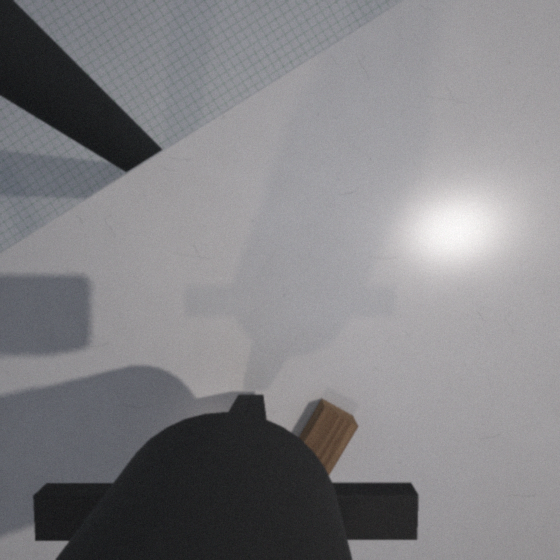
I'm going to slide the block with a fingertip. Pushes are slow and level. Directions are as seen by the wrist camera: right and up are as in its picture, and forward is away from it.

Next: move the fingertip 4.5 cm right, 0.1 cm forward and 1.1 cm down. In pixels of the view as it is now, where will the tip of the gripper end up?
(326, 416)

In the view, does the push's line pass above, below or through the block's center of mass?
Above it

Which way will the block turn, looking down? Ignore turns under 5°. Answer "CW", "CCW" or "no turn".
CW
